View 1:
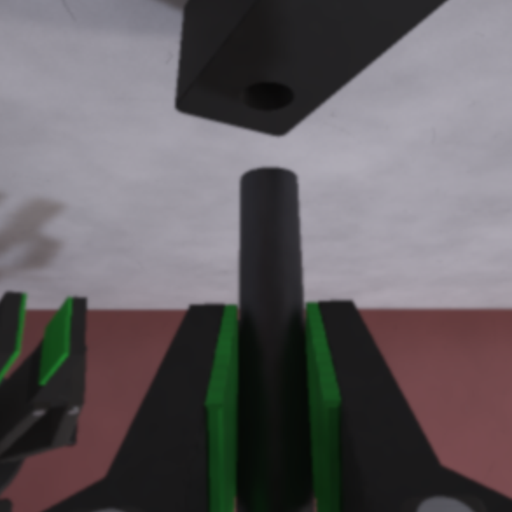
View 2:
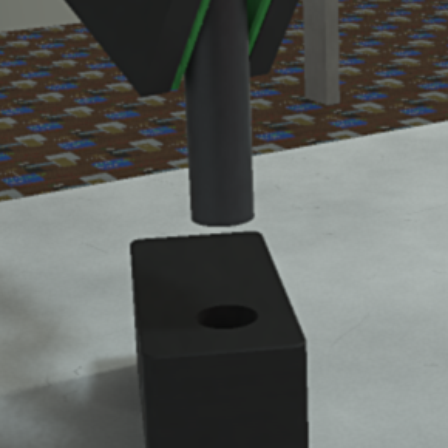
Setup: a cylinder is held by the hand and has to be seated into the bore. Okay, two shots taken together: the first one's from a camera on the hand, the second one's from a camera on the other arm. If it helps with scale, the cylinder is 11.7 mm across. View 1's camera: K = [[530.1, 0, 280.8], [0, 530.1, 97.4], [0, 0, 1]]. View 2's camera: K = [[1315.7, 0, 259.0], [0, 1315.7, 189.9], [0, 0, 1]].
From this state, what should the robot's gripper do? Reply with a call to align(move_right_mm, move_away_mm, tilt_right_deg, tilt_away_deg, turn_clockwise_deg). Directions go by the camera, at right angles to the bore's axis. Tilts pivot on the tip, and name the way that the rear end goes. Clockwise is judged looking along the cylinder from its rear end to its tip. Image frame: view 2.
align(0.0, 0.0, 0, 0, 0)
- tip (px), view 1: x=269, y=179
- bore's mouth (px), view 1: x=267, y=96
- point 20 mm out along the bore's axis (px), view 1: x=269, y=181
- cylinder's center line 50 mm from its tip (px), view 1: x=275, y=487
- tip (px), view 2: x=222, y=217
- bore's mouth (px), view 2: x=226, y=316
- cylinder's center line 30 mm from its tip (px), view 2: x=215, y=55
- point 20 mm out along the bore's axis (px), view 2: x=222, y=215
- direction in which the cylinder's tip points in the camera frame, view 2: [0.03, 0.96, 0.28]
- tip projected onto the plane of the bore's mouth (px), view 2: x=226, y=316
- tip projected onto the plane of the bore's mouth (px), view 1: x=267, y=96
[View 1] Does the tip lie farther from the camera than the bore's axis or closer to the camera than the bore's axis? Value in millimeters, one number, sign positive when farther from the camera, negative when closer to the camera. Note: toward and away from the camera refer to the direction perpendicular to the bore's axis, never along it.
0.0
